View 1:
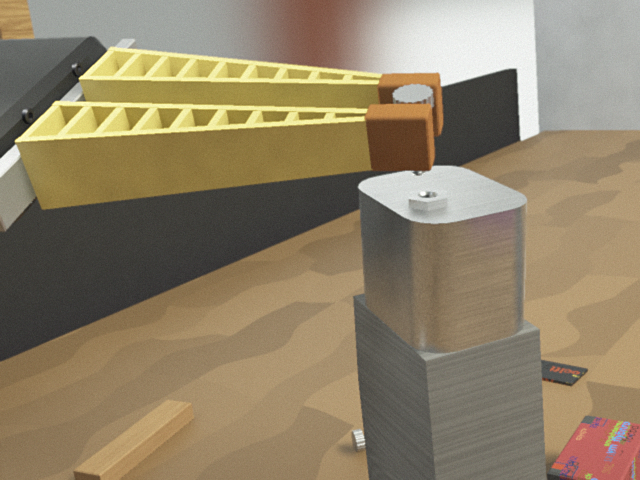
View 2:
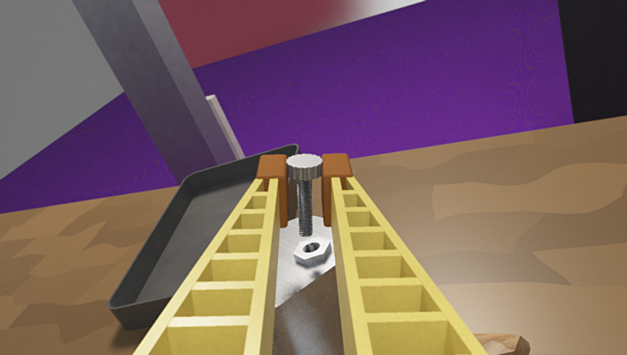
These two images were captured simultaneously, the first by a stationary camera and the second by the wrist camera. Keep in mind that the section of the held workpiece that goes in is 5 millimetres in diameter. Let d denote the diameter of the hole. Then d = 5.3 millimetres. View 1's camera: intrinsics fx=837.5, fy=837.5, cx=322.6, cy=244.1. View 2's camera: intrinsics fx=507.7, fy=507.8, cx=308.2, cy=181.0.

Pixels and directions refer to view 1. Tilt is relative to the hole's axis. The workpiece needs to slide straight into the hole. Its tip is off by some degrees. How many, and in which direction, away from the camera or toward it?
15 degrees, away from the camera.
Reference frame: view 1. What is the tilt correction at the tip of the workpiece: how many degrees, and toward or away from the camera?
15° toward the camera
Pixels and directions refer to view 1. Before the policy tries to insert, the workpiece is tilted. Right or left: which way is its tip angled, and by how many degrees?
Right, 3 degrees
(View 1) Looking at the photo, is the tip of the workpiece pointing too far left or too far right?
It's pointing too far right.
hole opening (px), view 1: (427, 194)
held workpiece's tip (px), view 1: (418, 172)
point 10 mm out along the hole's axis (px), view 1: (427, 164)
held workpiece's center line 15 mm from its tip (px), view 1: (415, 130)
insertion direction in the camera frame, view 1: [0.07, 0.93, 0.37]
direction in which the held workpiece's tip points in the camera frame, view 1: [0.13, 0.80, 0.58]
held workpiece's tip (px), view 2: (305, 233)
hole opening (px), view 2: (311, 247)
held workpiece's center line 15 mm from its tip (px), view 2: (305, 195)
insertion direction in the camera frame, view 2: [0.27, 0.87, 0.40]
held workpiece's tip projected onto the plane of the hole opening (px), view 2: (311, 251)
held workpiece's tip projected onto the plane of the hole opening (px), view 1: (419, 194)
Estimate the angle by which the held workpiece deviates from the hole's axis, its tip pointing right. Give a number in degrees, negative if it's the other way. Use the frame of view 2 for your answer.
-15
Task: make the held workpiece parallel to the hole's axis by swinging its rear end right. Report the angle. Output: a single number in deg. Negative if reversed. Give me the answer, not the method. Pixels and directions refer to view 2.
-15
